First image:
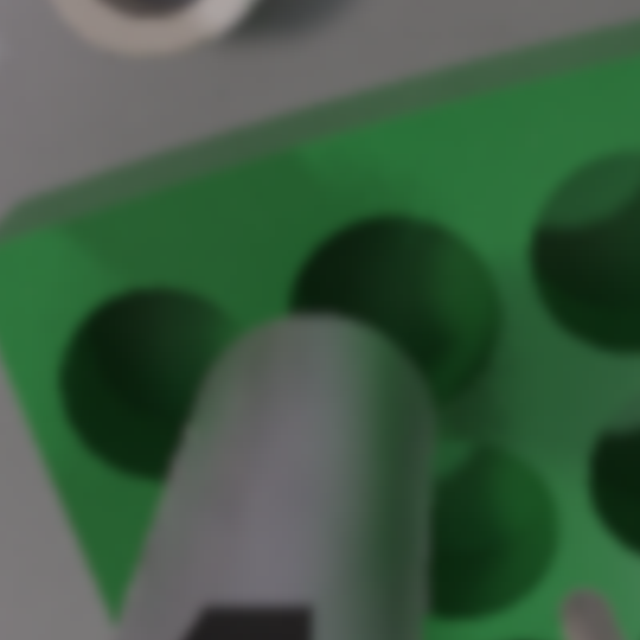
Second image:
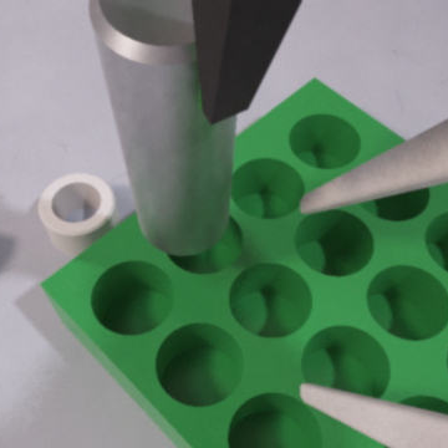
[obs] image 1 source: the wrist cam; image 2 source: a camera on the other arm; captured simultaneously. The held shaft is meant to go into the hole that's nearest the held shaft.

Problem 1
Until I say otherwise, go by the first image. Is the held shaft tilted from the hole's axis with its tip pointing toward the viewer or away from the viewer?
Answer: Toward
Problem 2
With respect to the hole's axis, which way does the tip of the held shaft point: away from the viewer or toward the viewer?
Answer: Toward
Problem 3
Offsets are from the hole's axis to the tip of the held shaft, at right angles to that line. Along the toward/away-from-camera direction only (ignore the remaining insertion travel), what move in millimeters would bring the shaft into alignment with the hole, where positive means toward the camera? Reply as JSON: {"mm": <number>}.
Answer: {"mm": 5.0}
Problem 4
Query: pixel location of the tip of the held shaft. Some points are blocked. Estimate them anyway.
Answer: (317, 416)
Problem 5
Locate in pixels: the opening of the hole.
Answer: (393, 318)
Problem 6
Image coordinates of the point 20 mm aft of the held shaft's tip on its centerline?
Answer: (298, 506)
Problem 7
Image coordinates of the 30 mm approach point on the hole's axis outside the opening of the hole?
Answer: (390, 401)
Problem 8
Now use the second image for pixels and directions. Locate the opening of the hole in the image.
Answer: (203, 239)
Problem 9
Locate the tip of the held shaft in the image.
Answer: (183, 217)
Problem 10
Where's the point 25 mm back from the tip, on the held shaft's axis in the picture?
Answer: (180, 170)
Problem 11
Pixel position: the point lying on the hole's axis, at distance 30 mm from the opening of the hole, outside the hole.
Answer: (202, 184)
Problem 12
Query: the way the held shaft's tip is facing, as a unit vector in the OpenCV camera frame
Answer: [-0.01, 0.34, 0.94]
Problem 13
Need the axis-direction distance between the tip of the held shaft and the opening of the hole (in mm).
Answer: 23.7
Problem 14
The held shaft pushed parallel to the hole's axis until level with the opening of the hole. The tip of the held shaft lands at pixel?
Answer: (187, 258)
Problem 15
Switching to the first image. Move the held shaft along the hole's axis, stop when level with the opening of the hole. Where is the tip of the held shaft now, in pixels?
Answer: (328, 349)
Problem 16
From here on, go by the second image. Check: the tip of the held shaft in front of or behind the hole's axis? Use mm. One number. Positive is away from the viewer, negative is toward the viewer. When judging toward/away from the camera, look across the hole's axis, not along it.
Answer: -7.2
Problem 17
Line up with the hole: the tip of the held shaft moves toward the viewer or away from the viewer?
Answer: Away
